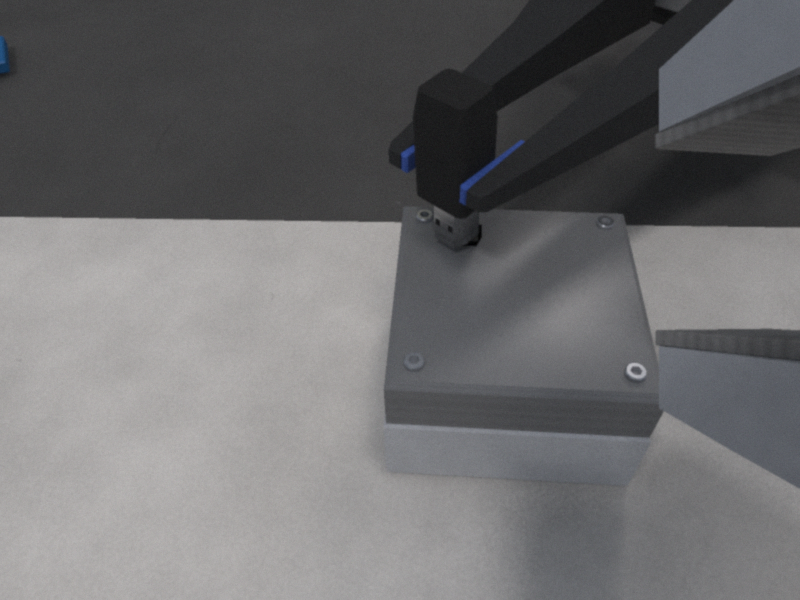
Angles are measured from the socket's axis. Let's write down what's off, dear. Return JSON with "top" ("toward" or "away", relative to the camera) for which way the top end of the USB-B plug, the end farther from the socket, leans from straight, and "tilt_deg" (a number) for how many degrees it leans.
{"top": "toward", "tilt_deg": 2}
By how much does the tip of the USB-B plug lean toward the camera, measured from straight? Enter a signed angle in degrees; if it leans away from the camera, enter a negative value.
-2°
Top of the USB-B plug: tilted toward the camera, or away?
Toward
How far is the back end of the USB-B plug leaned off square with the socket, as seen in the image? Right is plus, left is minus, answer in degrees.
-2°
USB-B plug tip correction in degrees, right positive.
-2
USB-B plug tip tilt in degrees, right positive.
2
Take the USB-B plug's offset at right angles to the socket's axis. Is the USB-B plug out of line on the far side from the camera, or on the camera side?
On the camera side, 2.5 mm.
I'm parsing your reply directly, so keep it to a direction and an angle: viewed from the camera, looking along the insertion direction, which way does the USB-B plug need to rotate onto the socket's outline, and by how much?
counterclockwise 38°
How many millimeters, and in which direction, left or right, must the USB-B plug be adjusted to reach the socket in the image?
2.2 mm, right
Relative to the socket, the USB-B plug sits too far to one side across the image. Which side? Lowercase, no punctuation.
left
